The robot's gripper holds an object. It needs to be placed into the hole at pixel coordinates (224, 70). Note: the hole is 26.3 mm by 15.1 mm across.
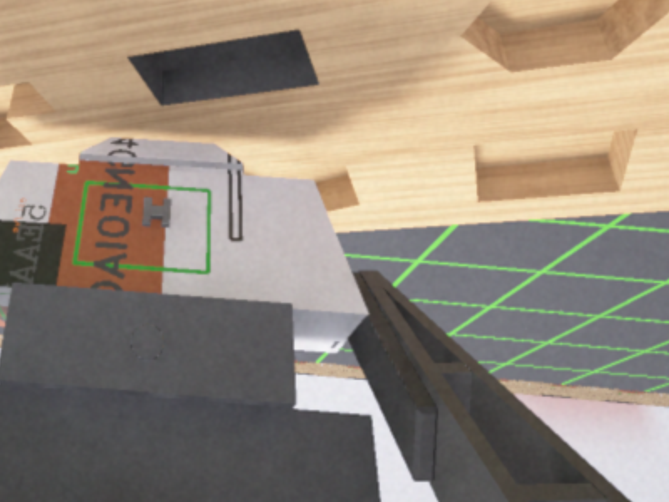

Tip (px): x=162, y=153
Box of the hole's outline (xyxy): [126, 28, 320, 106]
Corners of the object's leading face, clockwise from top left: x=110, y=136, x=215, y=143, x=211, y=169, x=112, y=163
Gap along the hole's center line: 5.1 mm
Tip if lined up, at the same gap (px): x=223, y=99
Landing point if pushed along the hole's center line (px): x=164, y=127
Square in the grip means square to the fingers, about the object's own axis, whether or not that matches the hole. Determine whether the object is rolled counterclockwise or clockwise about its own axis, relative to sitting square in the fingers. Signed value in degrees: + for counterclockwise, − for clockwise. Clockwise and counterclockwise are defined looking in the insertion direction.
0.1
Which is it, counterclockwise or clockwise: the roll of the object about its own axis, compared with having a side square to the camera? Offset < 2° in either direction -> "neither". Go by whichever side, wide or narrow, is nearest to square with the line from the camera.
neither
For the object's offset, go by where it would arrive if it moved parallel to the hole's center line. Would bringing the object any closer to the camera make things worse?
No
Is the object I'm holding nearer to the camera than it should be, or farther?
It's farther than it should be.
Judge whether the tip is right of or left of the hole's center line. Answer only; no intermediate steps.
Left
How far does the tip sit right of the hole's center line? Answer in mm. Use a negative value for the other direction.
-9.4
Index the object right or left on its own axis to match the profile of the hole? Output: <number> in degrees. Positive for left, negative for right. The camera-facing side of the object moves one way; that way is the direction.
20.8
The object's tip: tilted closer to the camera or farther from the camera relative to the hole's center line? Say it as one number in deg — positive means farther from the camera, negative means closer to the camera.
0.0
